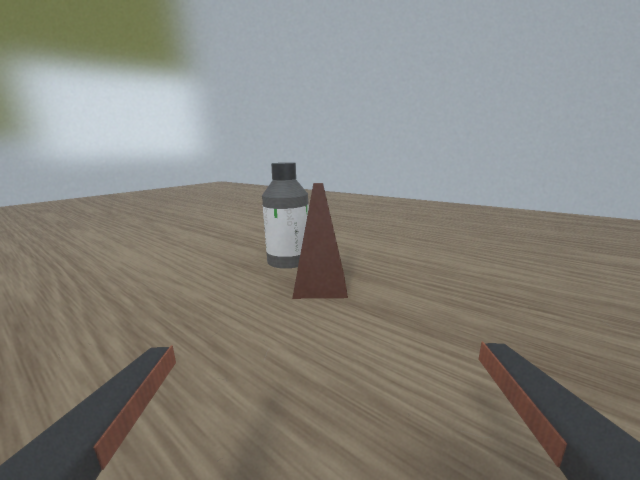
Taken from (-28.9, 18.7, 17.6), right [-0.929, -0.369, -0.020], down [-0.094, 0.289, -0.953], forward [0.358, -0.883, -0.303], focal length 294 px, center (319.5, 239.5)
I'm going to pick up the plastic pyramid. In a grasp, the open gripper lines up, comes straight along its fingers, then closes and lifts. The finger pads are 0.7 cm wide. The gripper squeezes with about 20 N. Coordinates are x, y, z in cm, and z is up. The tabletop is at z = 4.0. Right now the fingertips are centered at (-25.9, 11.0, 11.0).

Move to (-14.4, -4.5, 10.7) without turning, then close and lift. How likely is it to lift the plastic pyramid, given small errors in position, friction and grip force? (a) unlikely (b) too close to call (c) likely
a
